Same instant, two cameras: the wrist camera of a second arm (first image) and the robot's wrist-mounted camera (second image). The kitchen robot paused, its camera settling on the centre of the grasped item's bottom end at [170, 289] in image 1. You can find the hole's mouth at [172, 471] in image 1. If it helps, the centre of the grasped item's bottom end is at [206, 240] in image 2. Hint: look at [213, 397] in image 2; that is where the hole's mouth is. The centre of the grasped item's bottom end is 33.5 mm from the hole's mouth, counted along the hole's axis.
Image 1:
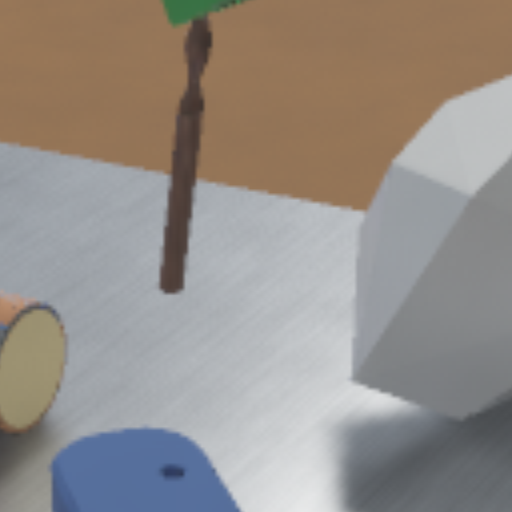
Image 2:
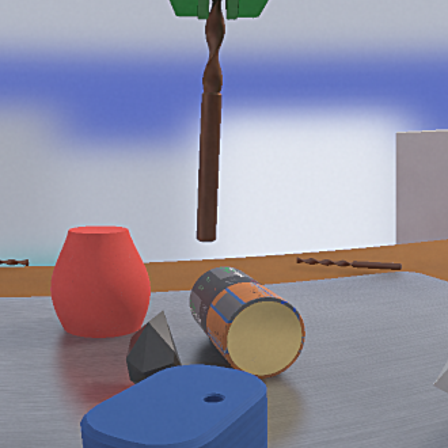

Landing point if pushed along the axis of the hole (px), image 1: [170, 472]
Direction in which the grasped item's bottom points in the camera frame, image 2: [-0.05, 1.00, 0.07]
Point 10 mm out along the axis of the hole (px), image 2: [211, 353]
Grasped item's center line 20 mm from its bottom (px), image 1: [184, 168]

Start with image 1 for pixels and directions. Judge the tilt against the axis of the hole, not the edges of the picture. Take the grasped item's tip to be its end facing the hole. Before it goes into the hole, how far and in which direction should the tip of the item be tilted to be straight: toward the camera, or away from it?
2° toward the camera

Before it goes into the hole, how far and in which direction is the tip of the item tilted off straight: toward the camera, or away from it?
2° away from the camera
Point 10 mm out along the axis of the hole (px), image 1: [173, 419]

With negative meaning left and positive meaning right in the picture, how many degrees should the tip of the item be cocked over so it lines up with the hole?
6°

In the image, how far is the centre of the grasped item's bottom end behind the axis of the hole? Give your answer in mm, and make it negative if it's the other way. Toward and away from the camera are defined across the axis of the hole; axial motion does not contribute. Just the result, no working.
0

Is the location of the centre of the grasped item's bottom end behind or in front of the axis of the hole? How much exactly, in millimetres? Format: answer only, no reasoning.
0 mm
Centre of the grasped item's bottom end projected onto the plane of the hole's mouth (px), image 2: [210, 397]
